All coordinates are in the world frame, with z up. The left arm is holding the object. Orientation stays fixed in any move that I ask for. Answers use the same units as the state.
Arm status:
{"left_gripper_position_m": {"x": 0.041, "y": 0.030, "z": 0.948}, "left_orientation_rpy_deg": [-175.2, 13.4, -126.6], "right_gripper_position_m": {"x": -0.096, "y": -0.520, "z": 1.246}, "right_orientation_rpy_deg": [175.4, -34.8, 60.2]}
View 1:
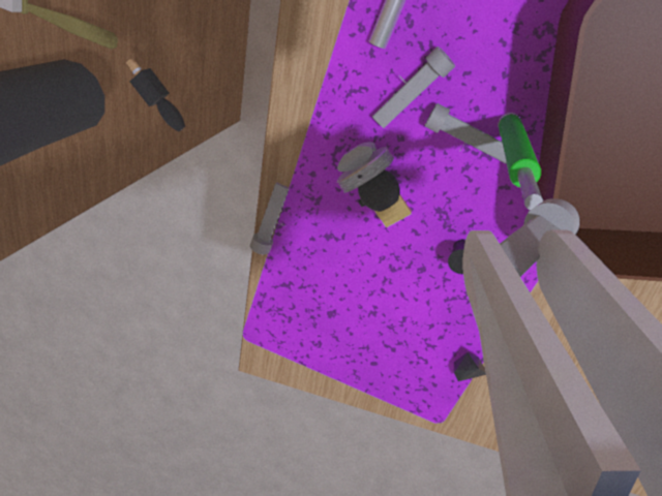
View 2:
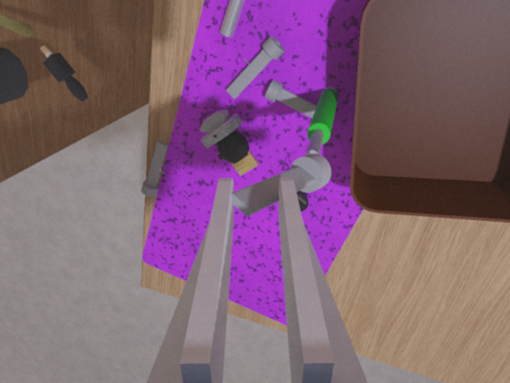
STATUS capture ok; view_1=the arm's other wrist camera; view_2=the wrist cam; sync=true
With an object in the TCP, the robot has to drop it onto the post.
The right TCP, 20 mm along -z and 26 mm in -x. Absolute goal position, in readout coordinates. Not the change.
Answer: {"x": -0.122, "y": -0.520, "z": 1.226}
